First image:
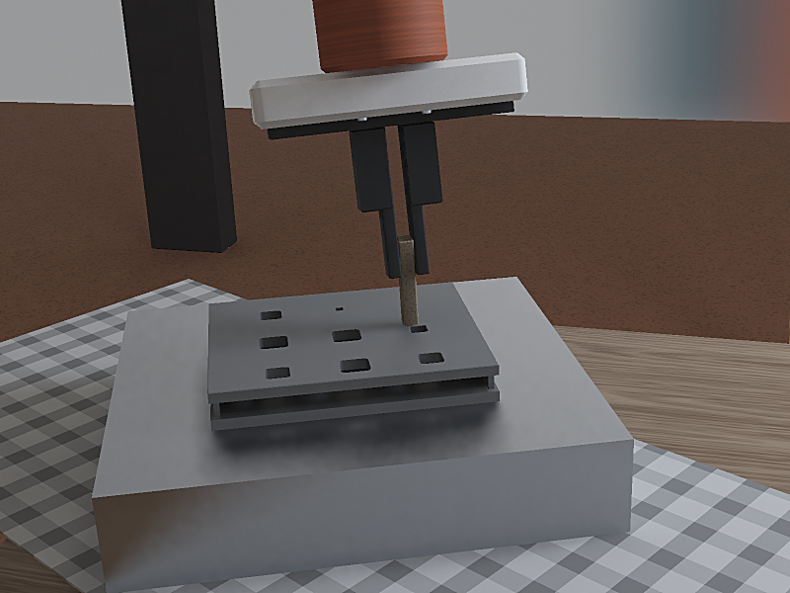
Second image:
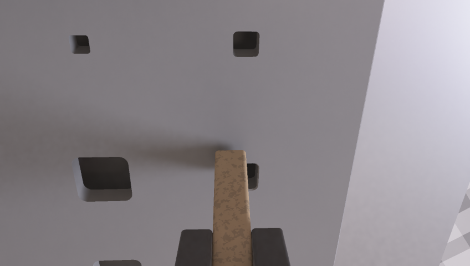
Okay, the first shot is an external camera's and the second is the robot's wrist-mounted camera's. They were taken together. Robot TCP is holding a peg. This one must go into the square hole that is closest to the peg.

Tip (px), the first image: (410, 322)
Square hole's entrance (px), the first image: (418, 328)
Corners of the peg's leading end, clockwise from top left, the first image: (402, 320), (415, 318), (417, 324), (404, 326)
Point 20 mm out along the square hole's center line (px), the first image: (417, 295)
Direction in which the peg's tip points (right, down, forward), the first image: [0.06, 0.89, 0.44]
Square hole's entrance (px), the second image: (241, 177)
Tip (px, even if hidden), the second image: (230, 161)
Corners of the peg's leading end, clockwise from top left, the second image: (217, 150), (243, 150), (243, 171), (217, 171)
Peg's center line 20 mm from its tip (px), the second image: (231, 212)
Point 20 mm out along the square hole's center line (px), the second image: (247, 223)
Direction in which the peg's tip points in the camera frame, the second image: [-0.02, -0.57, 0.82]
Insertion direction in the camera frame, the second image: [-0.06, -0.51, 0.86]
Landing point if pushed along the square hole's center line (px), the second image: (230, 157)
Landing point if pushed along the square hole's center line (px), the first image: (410, 324)

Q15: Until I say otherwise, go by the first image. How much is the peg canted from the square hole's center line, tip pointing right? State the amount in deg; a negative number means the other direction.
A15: 1

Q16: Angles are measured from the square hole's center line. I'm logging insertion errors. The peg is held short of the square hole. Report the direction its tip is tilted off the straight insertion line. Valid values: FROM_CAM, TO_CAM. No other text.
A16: FROM_CAM

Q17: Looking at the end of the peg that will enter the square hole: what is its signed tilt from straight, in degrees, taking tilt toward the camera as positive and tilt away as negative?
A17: -5°

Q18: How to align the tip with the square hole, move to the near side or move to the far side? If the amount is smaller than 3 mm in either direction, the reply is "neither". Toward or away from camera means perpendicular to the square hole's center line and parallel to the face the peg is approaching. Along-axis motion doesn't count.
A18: Near side

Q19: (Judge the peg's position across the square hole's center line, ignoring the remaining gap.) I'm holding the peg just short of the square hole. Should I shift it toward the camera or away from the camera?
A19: I should shift it toward the camera.

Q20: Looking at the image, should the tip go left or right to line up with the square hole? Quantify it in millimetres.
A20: Right, 4 mm
